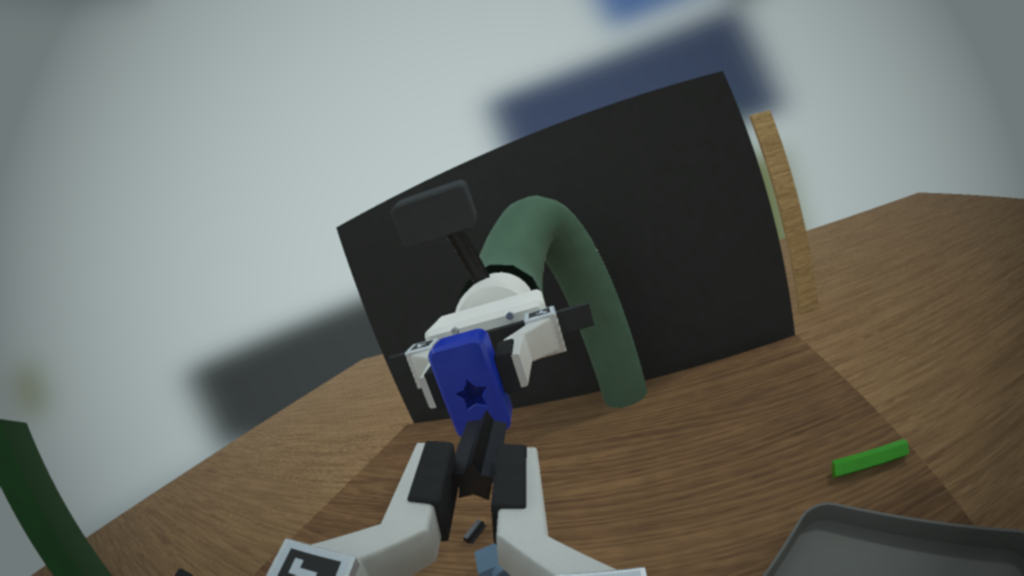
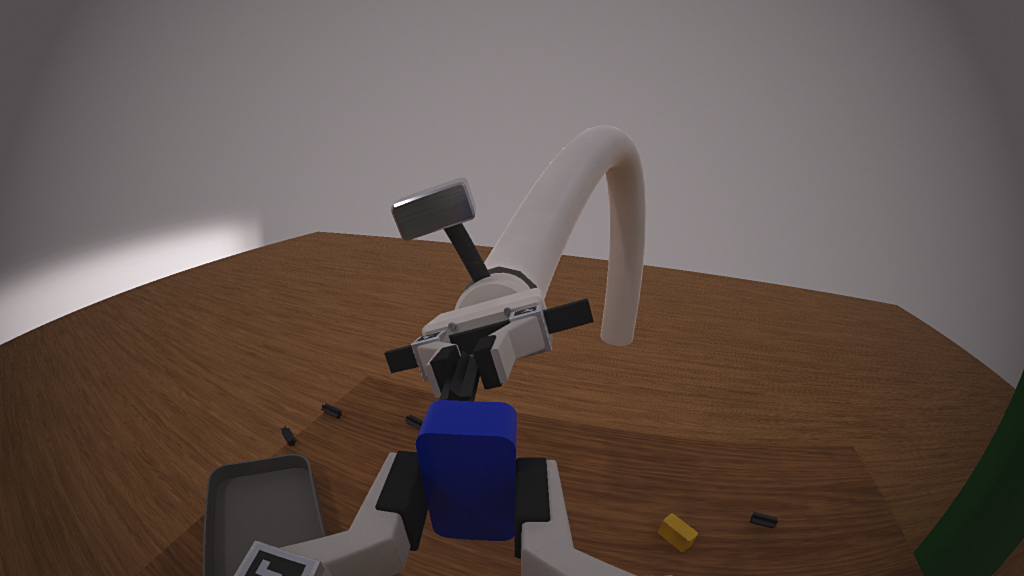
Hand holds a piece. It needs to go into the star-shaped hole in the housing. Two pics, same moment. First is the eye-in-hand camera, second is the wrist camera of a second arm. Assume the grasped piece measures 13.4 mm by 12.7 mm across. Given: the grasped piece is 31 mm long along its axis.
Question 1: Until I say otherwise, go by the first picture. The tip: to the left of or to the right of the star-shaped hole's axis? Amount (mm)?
Right, 8.5 mm
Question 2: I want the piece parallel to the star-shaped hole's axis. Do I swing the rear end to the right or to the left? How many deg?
Right, 1 degree
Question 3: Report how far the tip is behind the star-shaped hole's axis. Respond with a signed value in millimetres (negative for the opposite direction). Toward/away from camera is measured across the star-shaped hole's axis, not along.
-5.0
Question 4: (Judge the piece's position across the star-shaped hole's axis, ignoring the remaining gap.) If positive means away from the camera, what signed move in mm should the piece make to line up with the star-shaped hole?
+5.0 mm
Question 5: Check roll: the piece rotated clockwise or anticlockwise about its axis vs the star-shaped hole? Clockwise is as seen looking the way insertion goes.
Clockwise
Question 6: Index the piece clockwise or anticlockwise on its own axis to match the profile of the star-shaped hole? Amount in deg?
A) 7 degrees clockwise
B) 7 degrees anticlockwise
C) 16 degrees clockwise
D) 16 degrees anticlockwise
D
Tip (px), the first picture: (487, 427)
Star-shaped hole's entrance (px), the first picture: (472, 395)
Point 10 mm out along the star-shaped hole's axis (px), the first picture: (468, 406)
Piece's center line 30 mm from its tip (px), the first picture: (473, 480)
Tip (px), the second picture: (456, 404)
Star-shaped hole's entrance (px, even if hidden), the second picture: (473, 460)
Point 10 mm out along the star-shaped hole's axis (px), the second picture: (476, 439)
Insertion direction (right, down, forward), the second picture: [-0.03, 0.30, -0.95]
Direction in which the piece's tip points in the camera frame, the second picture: [-0.04, 0.31, -0.95]
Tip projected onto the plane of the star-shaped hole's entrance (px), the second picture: (441, 459)
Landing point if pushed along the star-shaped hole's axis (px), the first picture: (495, 390)
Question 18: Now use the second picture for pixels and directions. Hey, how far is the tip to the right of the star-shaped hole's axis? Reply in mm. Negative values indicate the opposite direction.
-9.5
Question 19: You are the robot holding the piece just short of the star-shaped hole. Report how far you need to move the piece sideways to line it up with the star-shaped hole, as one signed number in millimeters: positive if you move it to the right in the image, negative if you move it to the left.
+9.5 mm
